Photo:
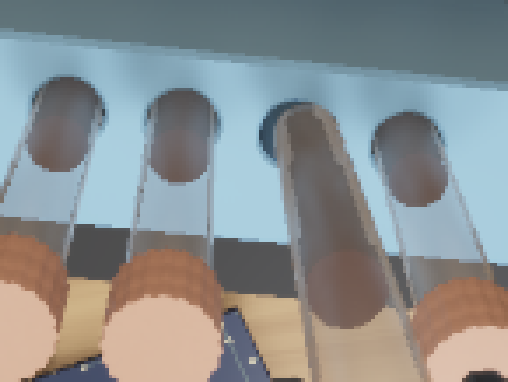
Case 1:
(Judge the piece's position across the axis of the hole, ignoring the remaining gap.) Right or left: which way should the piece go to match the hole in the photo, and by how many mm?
Left, 1.6 mm
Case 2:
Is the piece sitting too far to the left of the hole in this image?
No
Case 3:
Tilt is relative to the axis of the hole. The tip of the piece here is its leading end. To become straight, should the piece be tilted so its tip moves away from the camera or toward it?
It should be tilted so its tip moves toward the camera.
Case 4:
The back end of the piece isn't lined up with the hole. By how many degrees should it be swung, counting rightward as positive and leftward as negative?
-2°
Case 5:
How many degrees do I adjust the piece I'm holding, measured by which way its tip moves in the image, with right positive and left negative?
2°
